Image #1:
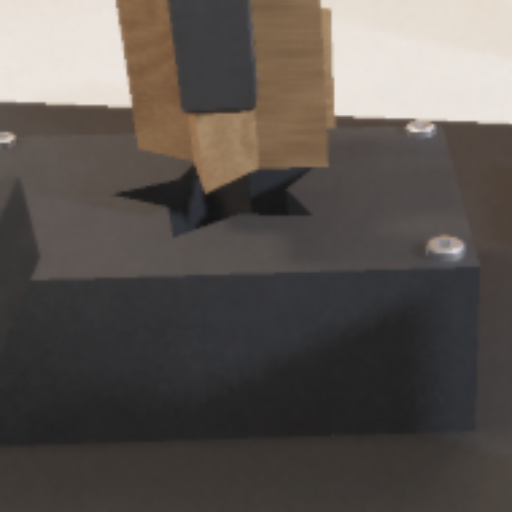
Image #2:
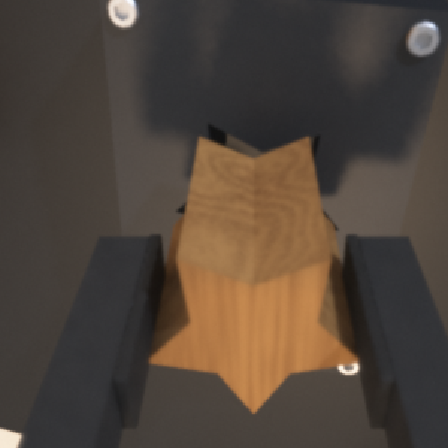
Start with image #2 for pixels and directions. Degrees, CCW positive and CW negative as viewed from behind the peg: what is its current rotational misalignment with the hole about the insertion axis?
3°
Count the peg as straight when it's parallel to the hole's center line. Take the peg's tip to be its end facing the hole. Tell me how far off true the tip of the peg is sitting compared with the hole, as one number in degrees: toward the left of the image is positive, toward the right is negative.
7°
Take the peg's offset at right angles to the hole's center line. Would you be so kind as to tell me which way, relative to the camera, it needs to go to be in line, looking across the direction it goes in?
Away from the camera
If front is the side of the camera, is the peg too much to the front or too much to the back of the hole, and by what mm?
Too much to the front, 4.4 mm.
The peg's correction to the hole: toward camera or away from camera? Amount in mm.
Away from camera, 4.4 mm.
